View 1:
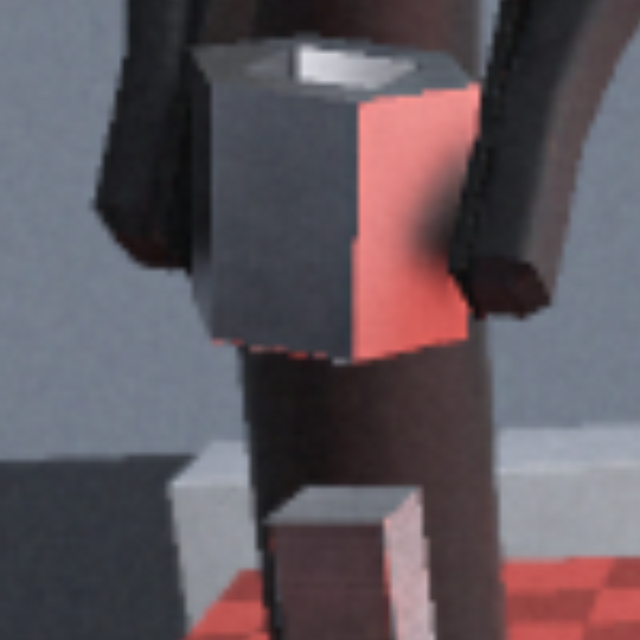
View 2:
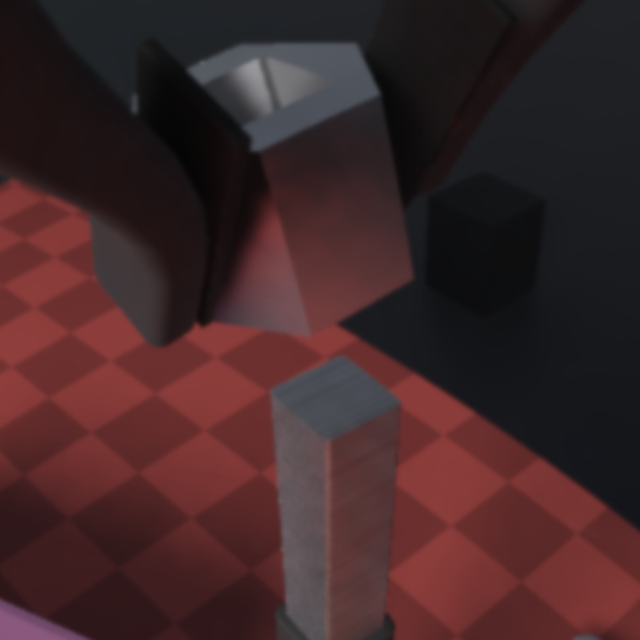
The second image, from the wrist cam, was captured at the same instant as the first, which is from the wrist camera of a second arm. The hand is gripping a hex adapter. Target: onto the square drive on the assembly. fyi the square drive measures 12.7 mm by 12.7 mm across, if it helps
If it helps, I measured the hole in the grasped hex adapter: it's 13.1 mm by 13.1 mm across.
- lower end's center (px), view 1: [327, 318]
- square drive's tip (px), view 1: [343, 503]
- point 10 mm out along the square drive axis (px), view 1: [332, 405]
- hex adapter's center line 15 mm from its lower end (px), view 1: [330, 161]
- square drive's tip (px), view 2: [335, 396]
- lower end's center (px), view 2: [299, 264]
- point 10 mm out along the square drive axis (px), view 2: [333, 335]
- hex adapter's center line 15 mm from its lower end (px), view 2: [269, 158]
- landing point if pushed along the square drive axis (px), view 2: [306, 386]
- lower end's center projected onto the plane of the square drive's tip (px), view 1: [349, 513]
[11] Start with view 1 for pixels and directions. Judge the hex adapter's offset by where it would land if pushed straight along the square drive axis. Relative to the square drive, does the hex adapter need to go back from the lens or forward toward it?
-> Back from the lens, 4.2 mm.
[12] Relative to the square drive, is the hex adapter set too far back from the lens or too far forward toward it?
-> Too far forward toward the lens, 4.2 mm.
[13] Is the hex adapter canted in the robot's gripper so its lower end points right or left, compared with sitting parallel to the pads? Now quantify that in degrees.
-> 0 deg
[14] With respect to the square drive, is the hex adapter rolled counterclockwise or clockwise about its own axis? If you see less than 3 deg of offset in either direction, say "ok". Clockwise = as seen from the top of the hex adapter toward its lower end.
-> ok
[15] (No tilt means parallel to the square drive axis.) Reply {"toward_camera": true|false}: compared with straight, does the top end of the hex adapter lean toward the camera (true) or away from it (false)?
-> {"toward_camera": true}
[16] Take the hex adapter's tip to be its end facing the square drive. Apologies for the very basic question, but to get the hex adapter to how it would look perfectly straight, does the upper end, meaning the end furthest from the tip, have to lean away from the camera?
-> Yes
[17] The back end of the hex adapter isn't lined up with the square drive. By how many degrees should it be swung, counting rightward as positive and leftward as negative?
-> -7°
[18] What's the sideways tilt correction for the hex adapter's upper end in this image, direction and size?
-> Left, 7°
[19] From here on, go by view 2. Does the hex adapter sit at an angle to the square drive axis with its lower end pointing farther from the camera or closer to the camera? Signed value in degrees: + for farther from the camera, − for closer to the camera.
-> 3
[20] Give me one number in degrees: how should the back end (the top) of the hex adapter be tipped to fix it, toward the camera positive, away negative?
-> -3°
